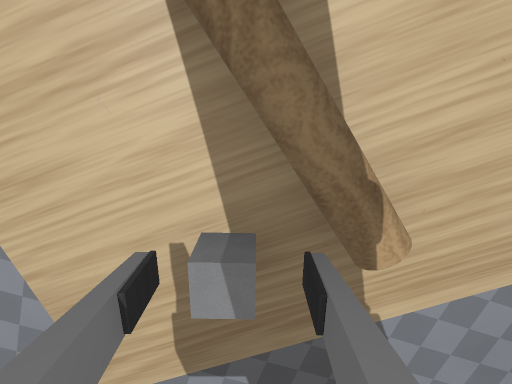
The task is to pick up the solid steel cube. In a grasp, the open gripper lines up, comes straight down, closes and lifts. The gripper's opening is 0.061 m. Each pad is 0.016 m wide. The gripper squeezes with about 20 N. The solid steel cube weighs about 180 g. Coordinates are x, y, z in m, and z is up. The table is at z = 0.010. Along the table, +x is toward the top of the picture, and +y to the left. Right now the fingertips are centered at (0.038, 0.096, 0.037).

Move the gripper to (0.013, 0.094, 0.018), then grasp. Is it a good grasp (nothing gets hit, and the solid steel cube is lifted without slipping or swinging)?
Yes.

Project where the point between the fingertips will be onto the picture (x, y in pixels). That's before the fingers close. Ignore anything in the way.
(237, 289)

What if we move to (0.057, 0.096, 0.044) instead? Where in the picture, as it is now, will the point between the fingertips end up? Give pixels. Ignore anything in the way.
(227, 234)
